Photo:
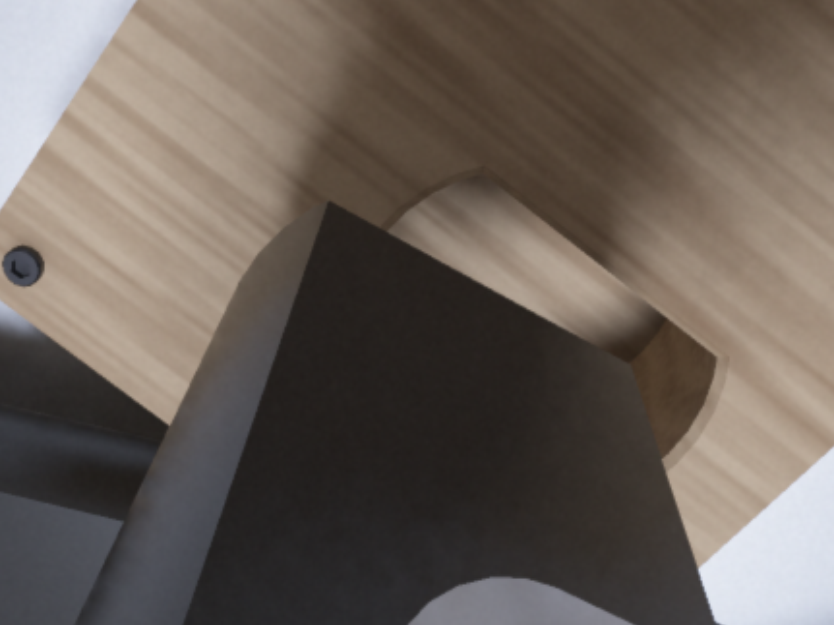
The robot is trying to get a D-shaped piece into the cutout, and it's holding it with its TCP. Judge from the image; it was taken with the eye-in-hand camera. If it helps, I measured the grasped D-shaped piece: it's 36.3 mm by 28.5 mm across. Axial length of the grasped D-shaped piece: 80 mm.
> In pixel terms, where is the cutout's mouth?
[527, 349]

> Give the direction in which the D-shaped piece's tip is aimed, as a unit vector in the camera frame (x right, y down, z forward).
[0.11, -0.37, 0.92]

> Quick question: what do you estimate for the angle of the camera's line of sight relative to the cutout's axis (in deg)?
22 deg

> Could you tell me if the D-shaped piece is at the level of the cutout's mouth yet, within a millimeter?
No

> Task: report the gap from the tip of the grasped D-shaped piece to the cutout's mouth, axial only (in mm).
20 mm

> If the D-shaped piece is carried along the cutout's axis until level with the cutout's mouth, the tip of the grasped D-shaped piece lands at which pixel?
[435, 300]

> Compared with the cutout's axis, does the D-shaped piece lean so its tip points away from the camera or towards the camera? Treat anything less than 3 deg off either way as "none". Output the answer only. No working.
none

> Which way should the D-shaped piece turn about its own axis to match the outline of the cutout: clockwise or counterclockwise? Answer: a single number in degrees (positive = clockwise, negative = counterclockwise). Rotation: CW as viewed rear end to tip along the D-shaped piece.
8

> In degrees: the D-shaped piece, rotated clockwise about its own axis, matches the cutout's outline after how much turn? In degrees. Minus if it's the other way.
8

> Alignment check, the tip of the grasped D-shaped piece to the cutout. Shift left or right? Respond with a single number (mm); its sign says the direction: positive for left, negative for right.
-10

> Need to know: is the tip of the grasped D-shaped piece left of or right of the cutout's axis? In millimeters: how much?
Left, 10 mm

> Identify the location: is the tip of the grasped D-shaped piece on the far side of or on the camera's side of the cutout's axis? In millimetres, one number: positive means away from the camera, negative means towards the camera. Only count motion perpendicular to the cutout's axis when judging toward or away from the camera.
-5

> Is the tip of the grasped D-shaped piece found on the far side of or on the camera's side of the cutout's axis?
Camera's side

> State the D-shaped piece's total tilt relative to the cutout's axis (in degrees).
3 deg

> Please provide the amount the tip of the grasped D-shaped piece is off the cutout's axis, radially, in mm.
11 mm
